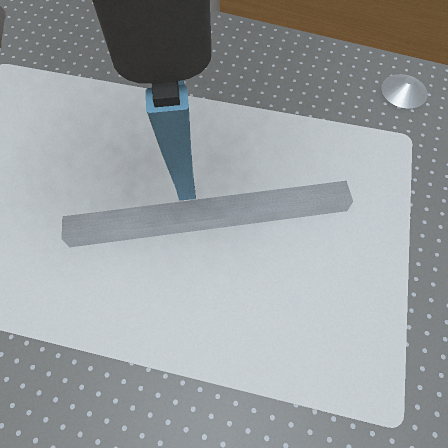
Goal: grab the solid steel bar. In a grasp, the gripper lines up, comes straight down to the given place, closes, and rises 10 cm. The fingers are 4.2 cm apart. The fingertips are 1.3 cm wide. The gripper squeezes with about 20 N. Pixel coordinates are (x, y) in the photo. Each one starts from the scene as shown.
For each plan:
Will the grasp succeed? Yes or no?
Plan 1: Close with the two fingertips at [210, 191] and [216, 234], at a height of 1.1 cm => Yes
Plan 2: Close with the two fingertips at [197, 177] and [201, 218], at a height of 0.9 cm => No
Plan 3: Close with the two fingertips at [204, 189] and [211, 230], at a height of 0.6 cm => Yes
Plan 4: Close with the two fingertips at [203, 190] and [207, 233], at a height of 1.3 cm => Yes
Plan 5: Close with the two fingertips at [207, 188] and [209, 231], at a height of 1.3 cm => Yes
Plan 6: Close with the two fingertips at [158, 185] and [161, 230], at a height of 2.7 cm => No
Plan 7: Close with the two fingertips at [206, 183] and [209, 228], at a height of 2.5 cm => No
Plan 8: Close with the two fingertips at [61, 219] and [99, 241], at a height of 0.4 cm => No
